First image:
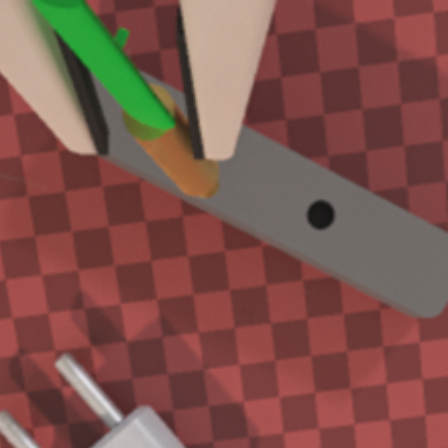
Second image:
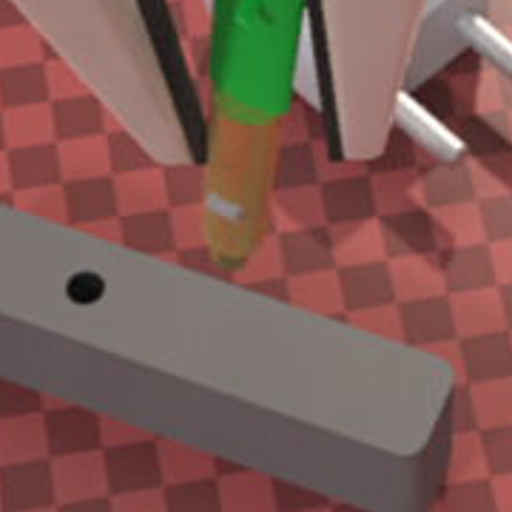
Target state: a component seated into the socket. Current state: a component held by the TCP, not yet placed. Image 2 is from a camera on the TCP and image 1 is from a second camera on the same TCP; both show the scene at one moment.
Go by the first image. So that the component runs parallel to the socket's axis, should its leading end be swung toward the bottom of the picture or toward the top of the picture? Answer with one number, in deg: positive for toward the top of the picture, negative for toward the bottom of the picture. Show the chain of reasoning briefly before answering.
Leading end at (207, 184)
50 mm back along its center line: (119, 76)
If it were straight, that would be at (185, 139)
The difference has a component of 65.1 px toward the top of the picture
At about 7.88 px/mm, that's 65.1 / 7.88 = 8.3 mm
Its upper end leans asin(8.3 / 50) = 10° that way, so its leading end points toward the bottom of the picture
Answer: 10
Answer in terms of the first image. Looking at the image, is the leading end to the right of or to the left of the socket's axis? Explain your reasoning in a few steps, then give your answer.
Leading end at (207, 184), socket at (320, 215)
Gap along the axis ≈ 10.9 mm
Pushed straight in, it lands at (210, 191)
Its miss has a component of 110.4 px to the left
Scale that way ≈ 5.05 px/mm
Offset = 110.4 / 5.05 = 21.9 mm
Answer: left
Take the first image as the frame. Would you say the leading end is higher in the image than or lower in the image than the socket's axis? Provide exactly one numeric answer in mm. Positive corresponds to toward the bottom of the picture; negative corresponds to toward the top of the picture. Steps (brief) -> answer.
Leading end at (207, 184), socket at (320, 215)
Gap along the axis ≈ 10.9 mm
Pushed straight in, it lands at (210, 191)
Its miss has a component of 23.2 px toward the top of the picture
Scale that way ≈ 5.41 px/mm
Offset = 23.2 / 5.41 = 4.3 mm
Answer: -4.3
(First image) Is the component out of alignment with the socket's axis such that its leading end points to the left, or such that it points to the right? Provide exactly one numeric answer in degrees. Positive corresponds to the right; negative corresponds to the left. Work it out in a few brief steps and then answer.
Leading end at (207, 184)
50 mm back along its center line: (119, 76)
If it were straight, that would be at (185, 139)
The difference has a component of 65.2 px to the left
At about 7.16 px/mm, that's 65.2 / 7.16 = 9.1 mm
Its upper end leans asin(9.1 / 50) = 10° that way, so its leading end points to the right
Answer: 10
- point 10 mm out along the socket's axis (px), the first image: (323, 209)
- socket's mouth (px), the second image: (85, 287)
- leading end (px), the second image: (229, 254)
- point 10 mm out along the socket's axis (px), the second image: (67, 242)
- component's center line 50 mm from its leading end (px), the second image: (257, 9)
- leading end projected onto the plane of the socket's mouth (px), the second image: (240, 304)
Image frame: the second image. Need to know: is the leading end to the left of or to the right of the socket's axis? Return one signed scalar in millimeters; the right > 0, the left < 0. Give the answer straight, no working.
20.4
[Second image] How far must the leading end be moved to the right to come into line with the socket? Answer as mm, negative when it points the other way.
-20.4
